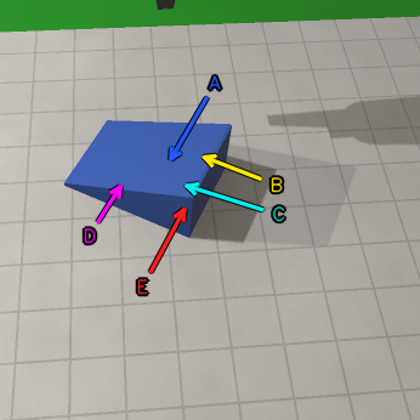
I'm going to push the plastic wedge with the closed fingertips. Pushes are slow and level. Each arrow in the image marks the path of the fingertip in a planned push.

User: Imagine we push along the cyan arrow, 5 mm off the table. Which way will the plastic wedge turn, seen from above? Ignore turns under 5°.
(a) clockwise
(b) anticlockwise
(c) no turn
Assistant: c
